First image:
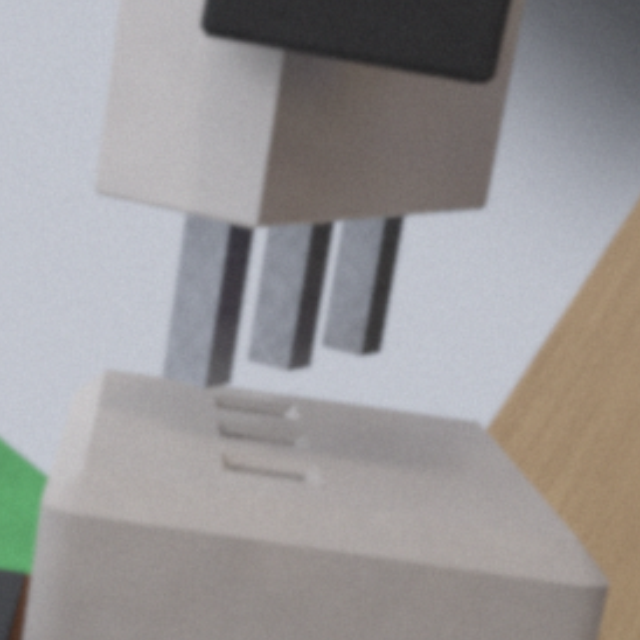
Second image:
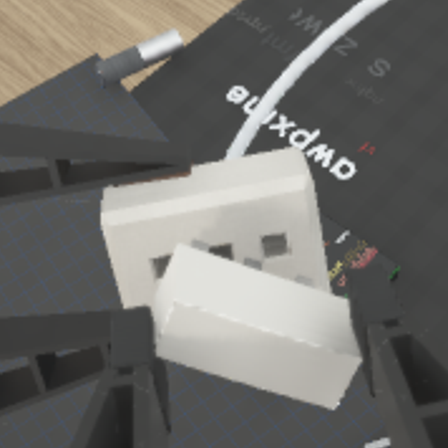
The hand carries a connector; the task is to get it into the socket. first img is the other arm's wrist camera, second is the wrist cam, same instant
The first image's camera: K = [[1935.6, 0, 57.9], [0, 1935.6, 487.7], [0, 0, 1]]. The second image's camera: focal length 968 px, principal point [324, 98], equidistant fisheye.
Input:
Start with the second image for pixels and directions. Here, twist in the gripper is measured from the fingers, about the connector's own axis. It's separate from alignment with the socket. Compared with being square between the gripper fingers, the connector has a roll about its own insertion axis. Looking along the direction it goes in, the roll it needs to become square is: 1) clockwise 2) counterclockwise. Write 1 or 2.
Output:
2

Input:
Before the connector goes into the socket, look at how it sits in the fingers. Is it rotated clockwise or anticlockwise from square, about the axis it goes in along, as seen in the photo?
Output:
It's rotated clockwise from square.

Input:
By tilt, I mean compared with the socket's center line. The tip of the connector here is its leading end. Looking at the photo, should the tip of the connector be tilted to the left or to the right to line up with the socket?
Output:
To the left.

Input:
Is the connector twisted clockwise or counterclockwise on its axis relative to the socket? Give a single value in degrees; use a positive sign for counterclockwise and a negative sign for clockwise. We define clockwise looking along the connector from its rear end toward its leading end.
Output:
-32

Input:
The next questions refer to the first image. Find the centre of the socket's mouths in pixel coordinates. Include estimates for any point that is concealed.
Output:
[263, 434]

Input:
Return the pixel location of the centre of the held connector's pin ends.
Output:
[278, 363]

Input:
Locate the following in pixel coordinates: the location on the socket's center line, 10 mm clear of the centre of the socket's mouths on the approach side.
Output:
[284, 301]

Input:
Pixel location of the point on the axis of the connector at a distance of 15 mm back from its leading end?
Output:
[310, 168]

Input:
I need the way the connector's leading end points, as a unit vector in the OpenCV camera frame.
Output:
[-0.13, 0.95, 0.27]

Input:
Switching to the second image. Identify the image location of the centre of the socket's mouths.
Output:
[221, 258]

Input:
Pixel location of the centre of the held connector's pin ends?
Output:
[250, 266]

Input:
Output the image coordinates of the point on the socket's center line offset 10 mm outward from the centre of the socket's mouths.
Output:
[224, 281]

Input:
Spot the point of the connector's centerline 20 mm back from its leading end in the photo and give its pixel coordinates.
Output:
[254, 318]

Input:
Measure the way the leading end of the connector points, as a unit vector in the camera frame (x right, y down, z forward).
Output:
[-0.11, -0.35, 0.93]

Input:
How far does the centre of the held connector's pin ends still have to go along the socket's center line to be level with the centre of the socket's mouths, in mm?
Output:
5 mm

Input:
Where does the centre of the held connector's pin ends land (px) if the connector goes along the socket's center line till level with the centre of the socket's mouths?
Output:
[248, 255]

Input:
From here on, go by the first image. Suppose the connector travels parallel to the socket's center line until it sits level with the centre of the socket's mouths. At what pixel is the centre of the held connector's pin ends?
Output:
[269, 421]
